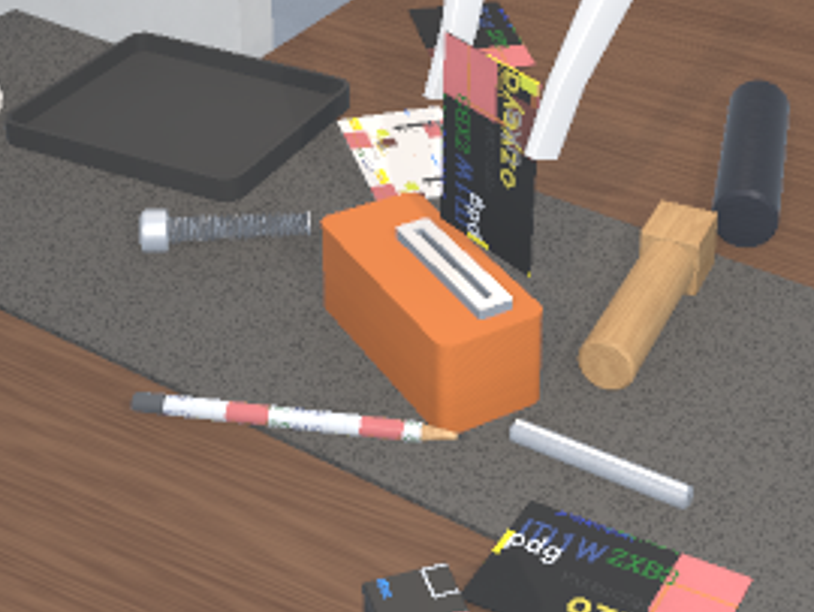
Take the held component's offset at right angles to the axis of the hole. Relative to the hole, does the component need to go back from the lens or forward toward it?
Forward toward the lens, 7.4 mm.
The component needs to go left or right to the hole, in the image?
Left
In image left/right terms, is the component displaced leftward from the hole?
No
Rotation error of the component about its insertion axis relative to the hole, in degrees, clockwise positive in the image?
-10
